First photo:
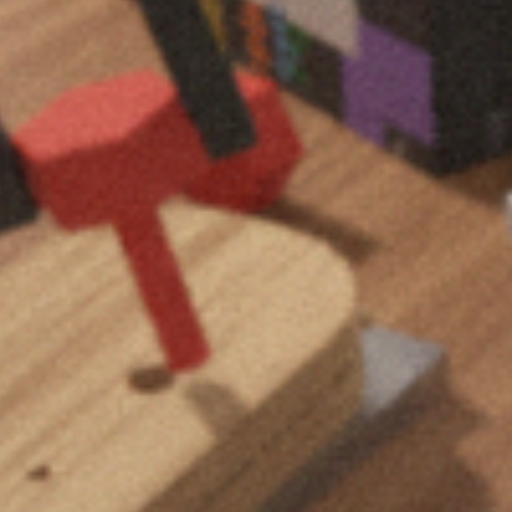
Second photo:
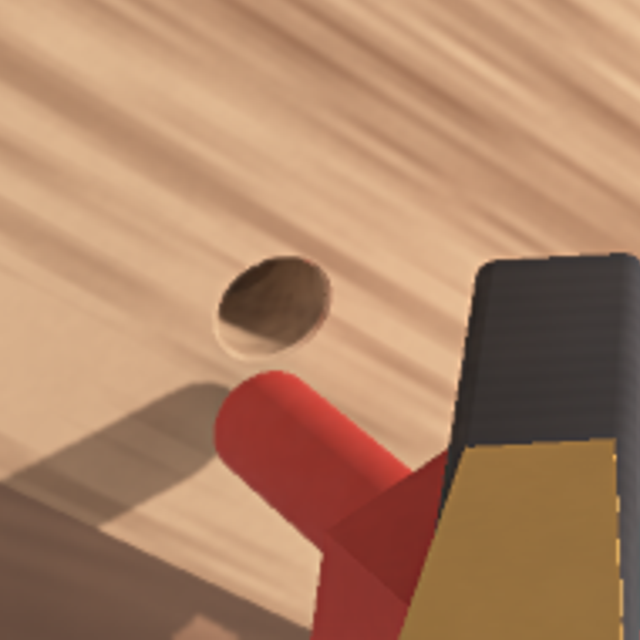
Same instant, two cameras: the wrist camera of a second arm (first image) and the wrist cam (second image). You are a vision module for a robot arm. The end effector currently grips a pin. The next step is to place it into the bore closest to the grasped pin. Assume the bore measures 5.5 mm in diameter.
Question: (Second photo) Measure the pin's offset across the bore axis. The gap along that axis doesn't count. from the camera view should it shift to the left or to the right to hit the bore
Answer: to the right
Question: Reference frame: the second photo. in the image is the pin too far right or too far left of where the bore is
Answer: too far left
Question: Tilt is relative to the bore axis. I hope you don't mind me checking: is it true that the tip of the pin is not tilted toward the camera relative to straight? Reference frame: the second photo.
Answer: Yes
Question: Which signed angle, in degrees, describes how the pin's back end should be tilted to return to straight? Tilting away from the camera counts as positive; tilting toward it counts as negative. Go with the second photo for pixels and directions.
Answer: +7°
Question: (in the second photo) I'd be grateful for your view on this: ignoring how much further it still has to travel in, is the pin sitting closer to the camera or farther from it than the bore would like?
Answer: farther
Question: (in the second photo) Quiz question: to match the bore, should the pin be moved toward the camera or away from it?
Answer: Toward it
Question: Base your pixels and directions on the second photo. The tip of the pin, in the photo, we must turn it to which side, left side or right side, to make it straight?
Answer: right
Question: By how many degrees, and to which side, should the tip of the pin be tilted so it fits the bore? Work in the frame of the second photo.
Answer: 10° to the right
